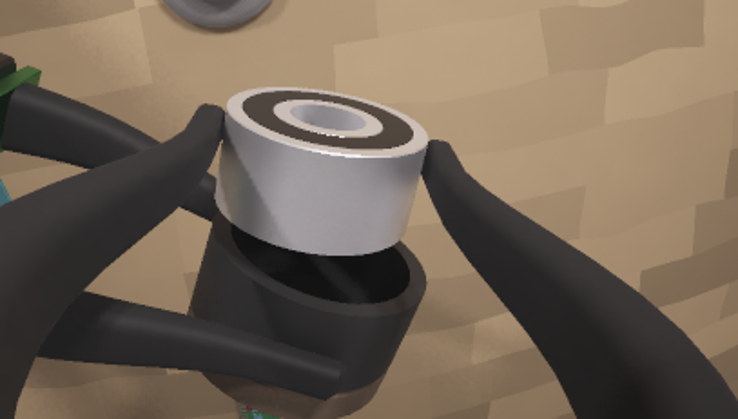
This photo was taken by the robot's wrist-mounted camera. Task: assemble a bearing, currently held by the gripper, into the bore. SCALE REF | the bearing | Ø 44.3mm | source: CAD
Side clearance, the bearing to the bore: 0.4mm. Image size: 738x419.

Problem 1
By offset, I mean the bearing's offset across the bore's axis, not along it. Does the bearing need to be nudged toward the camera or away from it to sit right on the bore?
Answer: Away from it
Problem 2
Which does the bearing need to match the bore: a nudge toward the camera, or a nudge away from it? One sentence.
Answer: It needs a nudge away from the camera.
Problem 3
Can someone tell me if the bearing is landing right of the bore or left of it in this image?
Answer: It's landing left of it.
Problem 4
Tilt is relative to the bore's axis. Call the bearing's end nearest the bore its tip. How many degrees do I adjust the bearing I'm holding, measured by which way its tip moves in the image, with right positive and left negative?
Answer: -7°
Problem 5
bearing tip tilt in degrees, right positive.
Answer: 7
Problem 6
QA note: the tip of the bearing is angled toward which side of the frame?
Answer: Right
